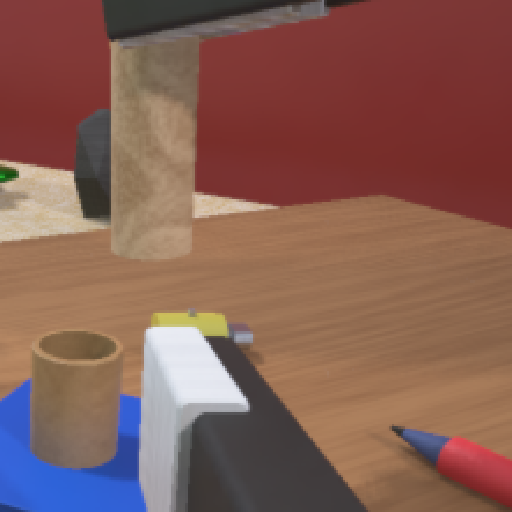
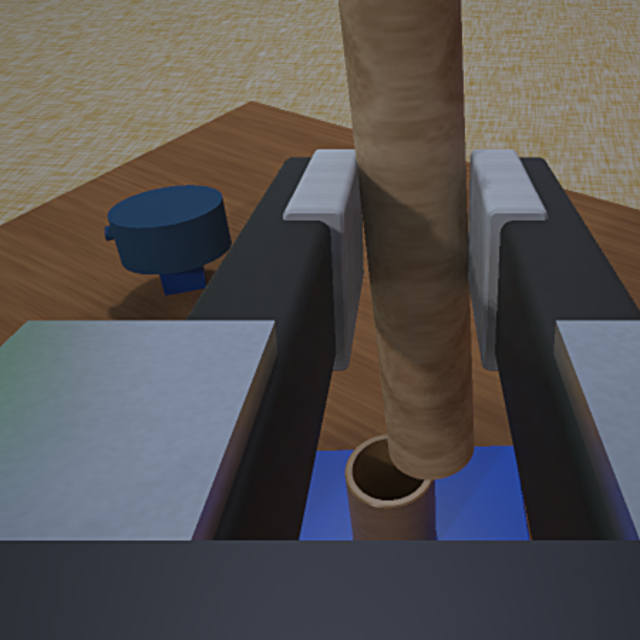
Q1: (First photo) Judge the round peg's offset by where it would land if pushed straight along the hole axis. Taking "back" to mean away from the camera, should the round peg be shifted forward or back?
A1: forward

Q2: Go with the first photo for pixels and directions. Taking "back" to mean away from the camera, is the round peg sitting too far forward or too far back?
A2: too far back

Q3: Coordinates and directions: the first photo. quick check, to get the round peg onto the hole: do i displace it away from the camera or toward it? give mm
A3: toward the camera, 5 mm

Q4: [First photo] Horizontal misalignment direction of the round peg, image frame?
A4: right

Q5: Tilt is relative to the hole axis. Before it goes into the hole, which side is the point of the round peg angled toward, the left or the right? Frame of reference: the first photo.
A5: It's angled toward the right.

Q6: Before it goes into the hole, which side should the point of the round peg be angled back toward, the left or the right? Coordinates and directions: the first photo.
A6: It should be angled back toward the left.

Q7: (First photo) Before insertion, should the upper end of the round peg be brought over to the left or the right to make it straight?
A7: right
